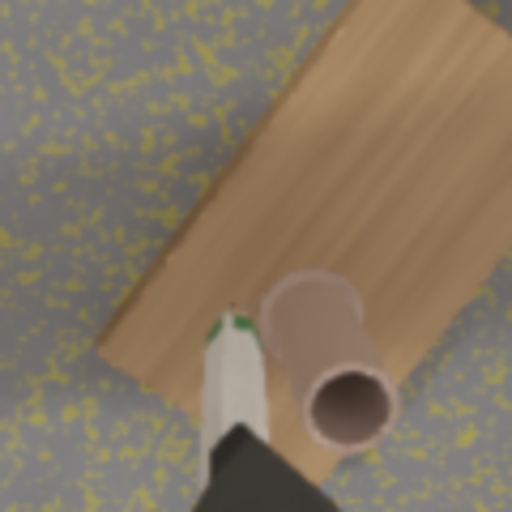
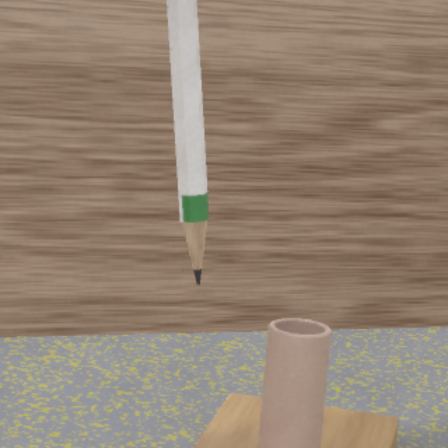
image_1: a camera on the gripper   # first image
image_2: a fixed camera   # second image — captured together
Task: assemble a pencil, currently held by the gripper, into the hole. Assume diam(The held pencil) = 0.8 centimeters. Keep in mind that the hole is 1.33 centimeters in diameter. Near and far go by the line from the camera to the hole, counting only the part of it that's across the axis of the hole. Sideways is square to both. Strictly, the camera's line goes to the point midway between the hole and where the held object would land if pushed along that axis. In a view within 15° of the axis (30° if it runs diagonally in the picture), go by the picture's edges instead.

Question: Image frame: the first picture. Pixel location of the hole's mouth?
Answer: (351, 409)
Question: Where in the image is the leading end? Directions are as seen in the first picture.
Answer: (233, 306)
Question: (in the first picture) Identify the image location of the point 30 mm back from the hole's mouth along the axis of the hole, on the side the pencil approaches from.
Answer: (389, 493)
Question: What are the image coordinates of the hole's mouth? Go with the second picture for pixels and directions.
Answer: (300, 326)
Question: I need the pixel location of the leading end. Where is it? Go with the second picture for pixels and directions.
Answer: (198, 284)
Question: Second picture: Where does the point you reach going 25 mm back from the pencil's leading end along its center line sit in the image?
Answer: (193, 192)
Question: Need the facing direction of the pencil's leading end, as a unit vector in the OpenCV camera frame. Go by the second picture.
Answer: [0.05, 0.98, 0.17]
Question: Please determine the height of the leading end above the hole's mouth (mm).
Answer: 6.4 mm
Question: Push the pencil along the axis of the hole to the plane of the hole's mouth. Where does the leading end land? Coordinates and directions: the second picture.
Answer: (196, 307)
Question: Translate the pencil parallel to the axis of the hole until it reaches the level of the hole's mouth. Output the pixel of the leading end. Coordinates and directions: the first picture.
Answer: (229, 292)
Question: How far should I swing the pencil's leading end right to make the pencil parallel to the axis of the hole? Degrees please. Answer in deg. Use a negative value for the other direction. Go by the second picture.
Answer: -8
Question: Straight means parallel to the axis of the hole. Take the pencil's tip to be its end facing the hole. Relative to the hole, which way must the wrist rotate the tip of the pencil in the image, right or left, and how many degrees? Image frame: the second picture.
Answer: Left, 8 degrees
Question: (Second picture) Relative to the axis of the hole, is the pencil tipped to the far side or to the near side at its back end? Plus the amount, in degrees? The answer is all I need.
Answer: Far side, 2°
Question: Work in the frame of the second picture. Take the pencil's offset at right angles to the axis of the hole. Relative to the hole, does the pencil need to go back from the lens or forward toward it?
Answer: Forward toward the lens, 10.1 mm.
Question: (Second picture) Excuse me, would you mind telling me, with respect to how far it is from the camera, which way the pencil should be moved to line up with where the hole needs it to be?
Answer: Nearer the camera
